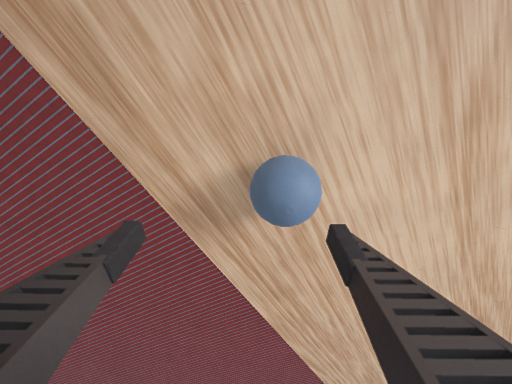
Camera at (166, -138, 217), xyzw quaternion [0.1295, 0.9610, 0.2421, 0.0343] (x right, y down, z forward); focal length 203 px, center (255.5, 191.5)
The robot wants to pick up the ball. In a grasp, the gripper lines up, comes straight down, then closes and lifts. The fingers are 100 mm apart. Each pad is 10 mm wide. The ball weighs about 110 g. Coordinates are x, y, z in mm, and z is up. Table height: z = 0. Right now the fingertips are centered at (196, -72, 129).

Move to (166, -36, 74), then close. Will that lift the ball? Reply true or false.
false
